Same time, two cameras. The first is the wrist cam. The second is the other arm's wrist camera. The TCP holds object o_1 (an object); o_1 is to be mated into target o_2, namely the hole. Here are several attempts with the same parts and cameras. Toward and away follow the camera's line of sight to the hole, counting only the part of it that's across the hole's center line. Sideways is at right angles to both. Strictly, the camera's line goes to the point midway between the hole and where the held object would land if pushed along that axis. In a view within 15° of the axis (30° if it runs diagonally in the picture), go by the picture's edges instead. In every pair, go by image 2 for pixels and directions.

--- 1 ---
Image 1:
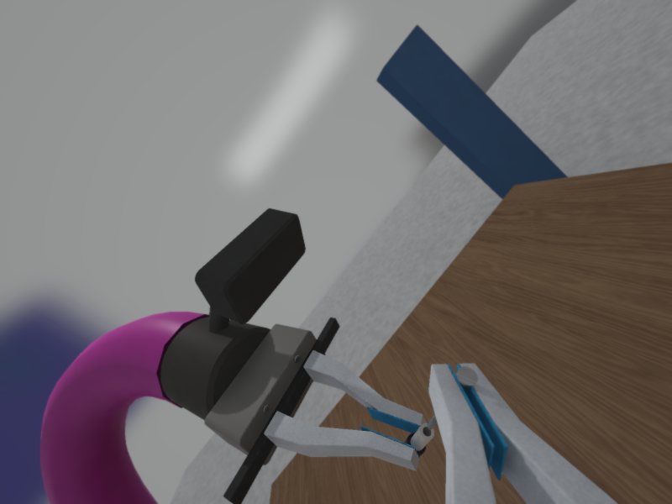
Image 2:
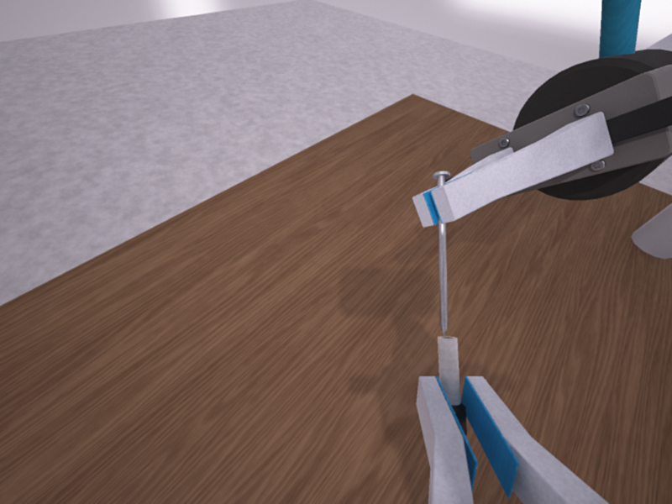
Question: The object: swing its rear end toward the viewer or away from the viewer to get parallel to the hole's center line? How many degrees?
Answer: Away, 1.3°
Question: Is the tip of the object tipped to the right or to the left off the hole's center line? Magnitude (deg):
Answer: Left, 1.5°
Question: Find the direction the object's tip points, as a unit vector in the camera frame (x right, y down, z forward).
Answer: [-0.02, 1.00, -0.09]
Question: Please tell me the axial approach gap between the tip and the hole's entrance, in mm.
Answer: 0.5 mm

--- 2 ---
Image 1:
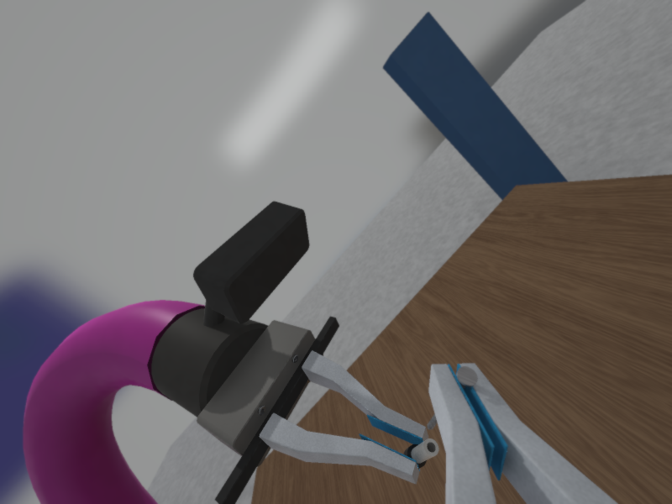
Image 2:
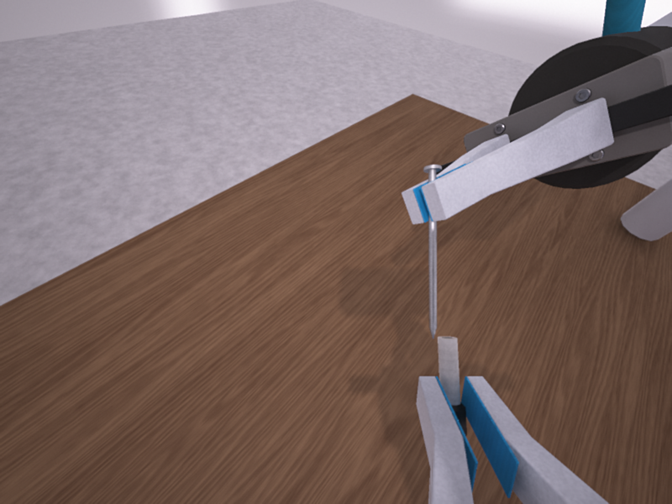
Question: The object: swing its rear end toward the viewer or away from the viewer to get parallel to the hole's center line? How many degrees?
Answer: Away, 5.2°
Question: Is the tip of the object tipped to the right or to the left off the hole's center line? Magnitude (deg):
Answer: Left, 2.1°
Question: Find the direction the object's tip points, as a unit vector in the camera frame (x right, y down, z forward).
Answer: [-0.01, 1.00, -0.03]
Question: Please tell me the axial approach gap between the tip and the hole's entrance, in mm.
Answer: 0.2 mm

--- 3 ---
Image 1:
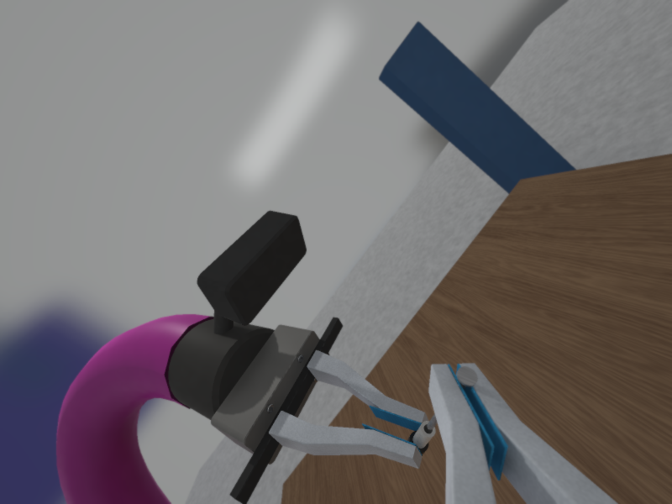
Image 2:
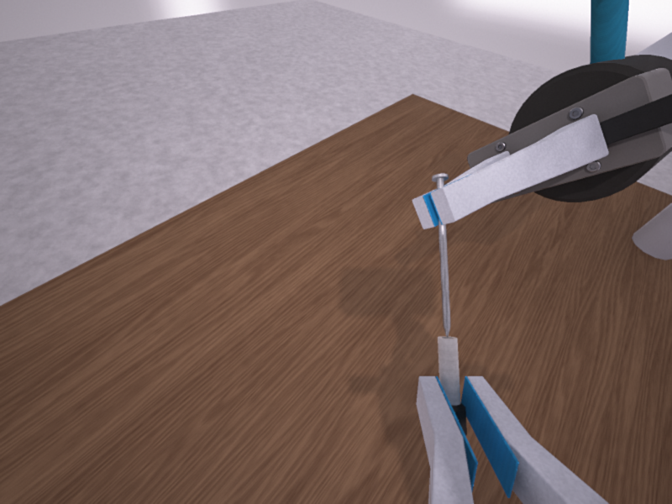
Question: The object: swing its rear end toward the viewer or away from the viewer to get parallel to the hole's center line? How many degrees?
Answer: 0.0°
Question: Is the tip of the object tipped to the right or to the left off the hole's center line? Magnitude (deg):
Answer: 0.0°
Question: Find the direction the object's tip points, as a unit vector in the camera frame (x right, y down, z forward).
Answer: [0.00, 0.99, -0.12]
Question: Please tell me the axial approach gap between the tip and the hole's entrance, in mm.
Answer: 0.1 mm
